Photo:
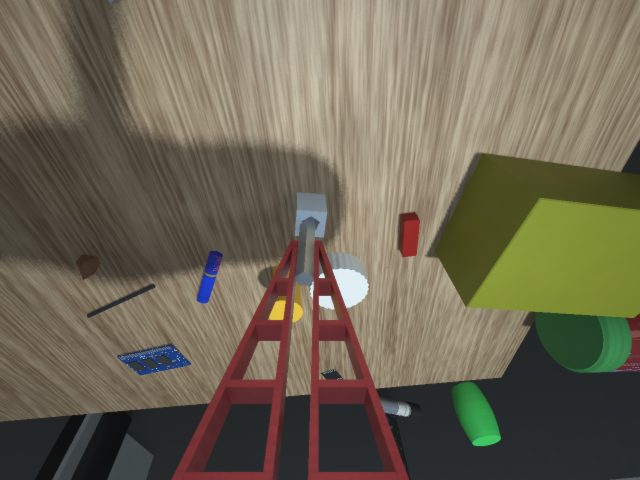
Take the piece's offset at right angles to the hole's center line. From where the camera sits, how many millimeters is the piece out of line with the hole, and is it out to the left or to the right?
1.7 mm, to the left

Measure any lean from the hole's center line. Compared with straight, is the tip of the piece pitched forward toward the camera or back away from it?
The tip is pitched back away from the camera.

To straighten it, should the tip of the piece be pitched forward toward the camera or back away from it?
The tip should be pitched forward toward the camera.

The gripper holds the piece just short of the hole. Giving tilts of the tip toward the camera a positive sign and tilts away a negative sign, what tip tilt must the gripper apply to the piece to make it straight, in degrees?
+3°

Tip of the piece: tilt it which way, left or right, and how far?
3° to the left

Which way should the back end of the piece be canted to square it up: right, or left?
It should be canted right.
